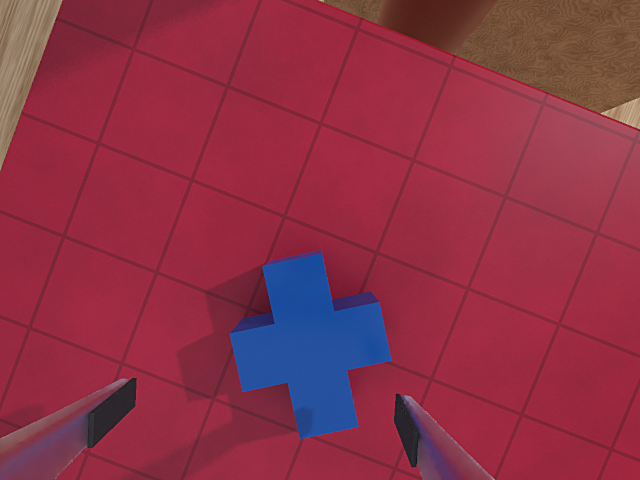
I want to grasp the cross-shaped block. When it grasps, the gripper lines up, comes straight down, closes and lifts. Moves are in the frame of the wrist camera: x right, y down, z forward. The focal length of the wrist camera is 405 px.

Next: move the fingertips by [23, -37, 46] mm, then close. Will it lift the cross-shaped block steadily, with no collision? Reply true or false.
true

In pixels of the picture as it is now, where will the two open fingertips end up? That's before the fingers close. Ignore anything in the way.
[228, 277] and [425, 289]

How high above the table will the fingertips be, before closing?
12 mm
